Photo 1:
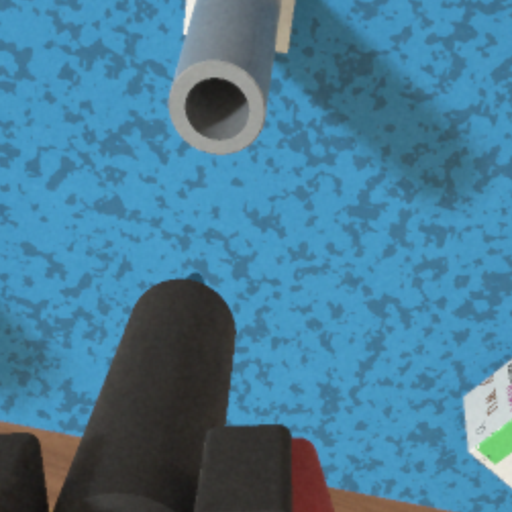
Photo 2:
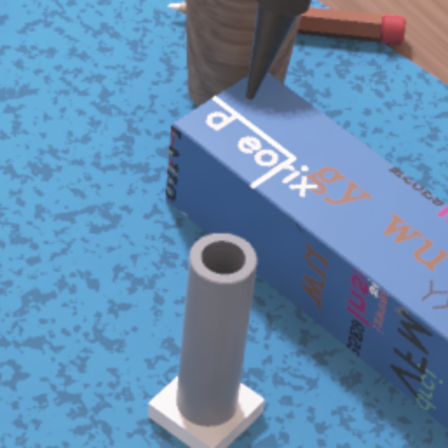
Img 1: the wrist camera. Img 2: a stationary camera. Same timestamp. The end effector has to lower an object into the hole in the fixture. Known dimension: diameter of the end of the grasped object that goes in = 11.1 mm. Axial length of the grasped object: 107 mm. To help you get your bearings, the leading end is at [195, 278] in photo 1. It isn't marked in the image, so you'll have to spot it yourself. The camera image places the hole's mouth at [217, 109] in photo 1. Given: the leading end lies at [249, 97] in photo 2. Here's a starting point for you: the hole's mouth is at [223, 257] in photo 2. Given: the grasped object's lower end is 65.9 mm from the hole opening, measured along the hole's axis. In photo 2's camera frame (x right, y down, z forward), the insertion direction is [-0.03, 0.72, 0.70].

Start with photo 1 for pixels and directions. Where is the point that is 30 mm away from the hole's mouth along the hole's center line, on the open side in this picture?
[202, 177]

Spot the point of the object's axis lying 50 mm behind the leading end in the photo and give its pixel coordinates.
[171, 374]

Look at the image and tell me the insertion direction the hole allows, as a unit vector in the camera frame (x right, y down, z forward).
[0.00, -0.68, 0.74]

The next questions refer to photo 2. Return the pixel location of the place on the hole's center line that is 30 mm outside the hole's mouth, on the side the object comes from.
[231, 186]

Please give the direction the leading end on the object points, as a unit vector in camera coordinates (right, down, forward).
[-0.23, 0.83, 0.51]

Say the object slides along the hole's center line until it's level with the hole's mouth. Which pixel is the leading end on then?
[230, 260]

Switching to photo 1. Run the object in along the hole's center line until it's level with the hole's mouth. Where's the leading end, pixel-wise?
[228, 109]

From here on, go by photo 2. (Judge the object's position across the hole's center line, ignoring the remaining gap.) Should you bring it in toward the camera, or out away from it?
Out away from it

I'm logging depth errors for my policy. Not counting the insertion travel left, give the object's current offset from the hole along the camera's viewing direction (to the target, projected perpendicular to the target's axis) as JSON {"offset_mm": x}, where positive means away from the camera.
{"offset_mm": -1}

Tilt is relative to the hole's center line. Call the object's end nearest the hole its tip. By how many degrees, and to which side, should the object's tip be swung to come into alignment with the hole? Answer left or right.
10 degrees, right

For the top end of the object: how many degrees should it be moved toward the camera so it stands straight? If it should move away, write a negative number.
+14°

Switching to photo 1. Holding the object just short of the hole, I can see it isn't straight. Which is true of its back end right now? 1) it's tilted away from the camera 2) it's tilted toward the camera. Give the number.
2

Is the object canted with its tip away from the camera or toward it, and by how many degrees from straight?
Tip away from the camera, 17°

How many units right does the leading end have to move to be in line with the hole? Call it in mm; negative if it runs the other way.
-2

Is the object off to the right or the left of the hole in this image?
The right
